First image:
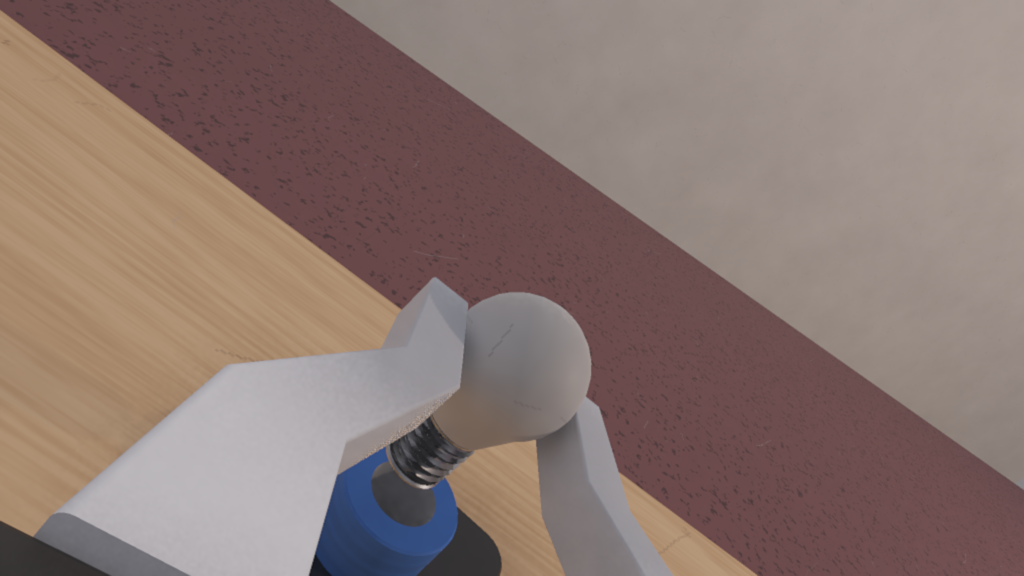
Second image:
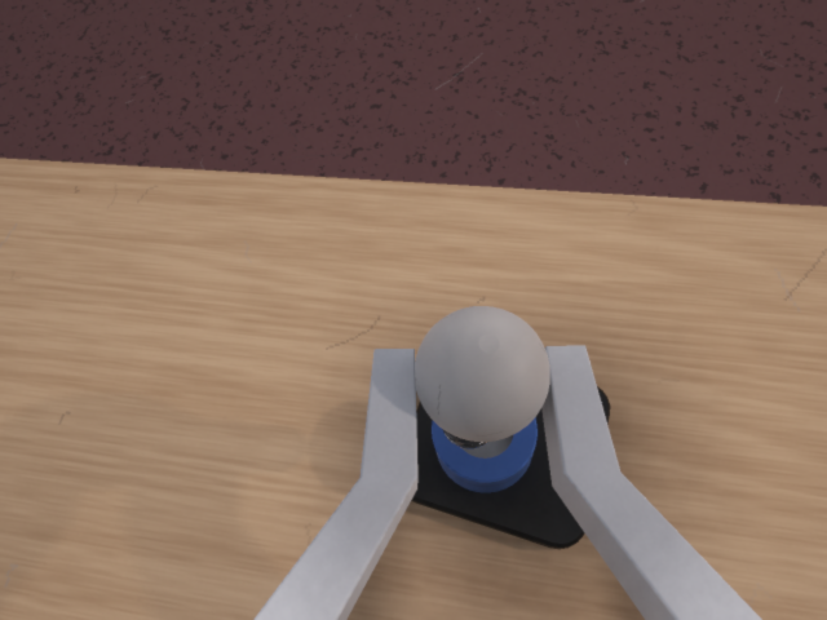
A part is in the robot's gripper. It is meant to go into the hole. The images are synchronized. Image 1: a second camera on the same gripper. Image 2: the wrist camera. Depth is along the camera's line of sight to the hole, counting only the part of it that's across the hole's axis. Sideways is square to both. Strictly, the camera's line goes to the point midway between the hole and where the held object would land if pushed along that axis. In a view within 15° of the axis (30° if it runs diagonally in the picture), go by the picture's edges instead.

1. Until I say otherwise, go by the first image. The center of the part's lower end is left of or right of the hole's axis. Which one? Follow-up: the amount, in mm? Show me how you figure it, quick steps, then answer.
Lower end at (411, 460), hole at (404, 492)
Gap along the axis ≈ 8.0 mm
Pushed straight in, it lands at (387, 487)
Its miss has a component of 15.8 px left
Scale that way ≈ 5.66 px/mm
Offset = 15.8 / 5.66 = 2.8 mm
So: left, 2.8 mm

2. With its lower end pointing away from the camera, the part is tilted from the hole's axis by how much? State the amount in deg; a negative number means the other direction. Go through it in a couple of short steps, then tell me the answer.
If it were straight, the part would be seen about 50° from end-on
It's seen about 55° from end-on
Its top leans 55 - 50 = 5° farther from the camera, so its lower end points closer to the camera
So: -5

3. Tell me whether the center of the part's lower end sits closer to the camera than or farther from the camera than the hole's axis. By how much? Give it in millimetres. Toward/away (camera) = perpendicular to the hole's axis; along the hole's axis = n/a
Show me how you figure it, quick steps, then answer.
The first image: lower end at (411, 460), hole at (404, 492)
The second image: lower end at (468, 422), hole at (483, 428)
Let g be the gap along the axis, d the offset away from the first image's camera, and s the offset to the right in the first image
s ≈ -2.8 mm
In the first image it looks 4.5 mm out along the axis: 0.74 g + 0.68 d + 0.01 s = 4.5
In the second image it looks 1.1 mm out along the axis: 0.27 g + 0.92 d - 0.3 s = 1.1
Solving: g = 8.0 mm, d = -2.1 mm
So: closer, 2.1 mm
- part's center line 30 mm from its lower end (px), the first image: (533, 350)
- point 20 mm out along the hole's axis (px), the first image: (468, 423)
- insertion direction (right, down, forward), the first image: [-0.60, 0.70, 0.39]
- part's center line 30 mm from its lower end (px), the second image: (483, 364)
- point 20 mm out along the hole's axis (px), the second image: (483, 400)
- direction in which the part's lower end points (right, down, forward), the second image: [-0.01, 0.49, 0.87]
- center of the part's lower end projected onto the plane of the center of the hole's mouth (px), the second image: (469, 432)

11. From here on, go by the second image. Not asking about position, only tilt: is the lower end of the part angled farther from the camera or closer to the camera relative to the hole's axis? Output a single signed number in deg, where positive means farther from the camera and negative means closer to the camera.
-3

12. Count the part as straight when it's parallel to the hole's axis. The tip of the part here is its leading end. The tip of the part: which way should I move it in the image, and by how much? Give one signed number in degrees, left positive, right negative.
-6°

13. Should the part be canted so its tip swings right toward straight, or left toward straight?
Right
